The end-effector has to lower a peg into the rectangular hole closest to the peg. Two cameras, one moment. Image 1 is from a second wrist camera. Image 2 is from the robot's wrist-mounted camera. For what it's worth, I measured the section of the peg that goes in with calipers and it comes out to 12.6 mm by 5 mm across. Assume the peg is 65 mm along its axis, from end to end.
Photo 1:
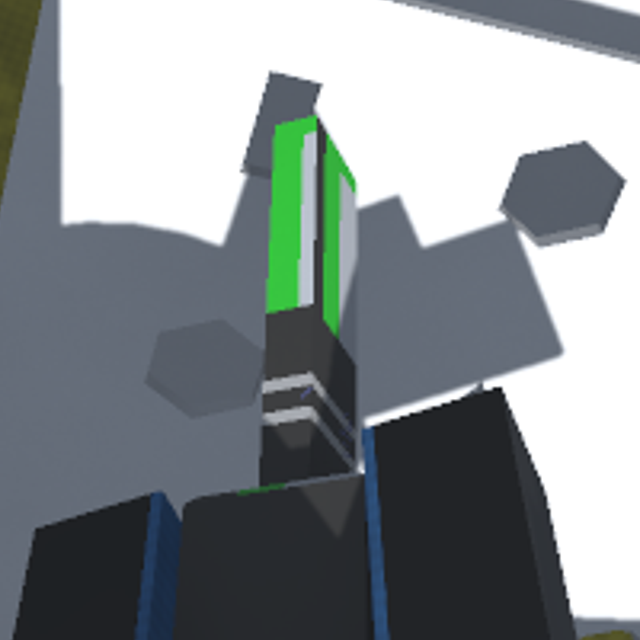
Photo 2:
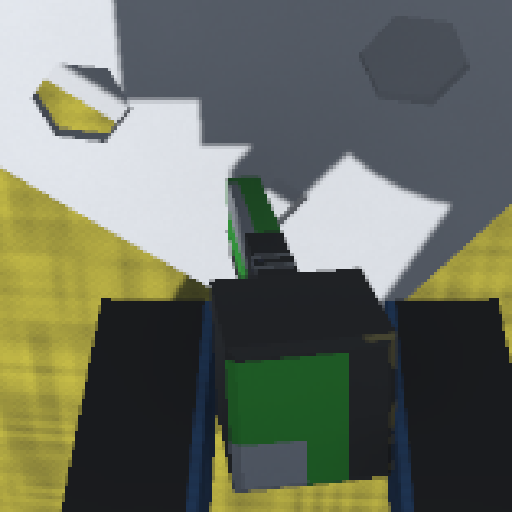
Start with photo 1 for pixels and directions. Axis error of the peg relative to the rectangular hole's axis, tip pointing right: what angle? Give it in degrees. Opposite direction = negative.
2.4
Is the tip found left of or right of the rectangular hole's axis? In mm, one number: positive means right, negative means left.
4
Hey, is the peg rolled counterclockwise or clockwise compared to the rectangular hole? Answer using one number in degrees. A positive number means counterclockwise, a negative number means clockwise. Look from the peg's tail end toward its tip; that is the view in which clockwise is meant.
37.3
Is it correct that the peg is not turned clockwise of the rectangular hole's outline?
Yes
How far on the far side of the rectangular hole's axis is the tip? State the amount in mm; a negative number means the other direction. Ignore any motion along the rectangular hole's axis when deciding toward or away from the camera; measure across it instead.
1
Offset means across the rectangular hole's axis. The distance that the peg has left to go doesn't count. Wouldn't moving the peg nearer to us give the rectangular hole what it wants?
Yes
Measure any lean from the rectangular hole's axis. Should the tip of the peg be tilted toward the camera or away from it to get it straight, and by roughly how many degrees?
Away from the camera, 21.4°
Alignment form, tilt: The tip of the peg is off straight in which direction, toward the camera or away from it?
The tip is off straight by 21.4° toward the camera.
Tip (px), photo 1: [316, 154]
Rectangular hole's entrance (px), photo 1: [280, 128]
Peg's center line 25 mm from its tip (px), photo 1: [312, 342]
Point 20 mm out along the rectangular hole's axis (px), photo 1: [280, 220]
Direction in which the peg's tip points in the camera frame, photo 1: [0.03, -0.78, 0.63]
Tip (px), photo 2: [244, 215]
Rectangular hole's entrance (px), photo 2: [266, 214]
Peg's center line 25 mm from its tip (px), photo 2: [265, 276]
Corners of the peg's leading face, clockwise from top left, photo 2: [226, 178], [258, 176], [261, 252], [229, 254]
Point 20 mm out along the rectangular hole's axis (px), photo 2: [262, 300]
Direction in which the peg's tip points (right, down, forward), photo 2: [-0.16, -0.21, 0.96]
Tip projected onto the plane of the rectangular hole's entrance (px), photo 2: [245, 201]
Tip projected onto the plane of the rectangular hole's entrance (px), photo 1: [316, 138]
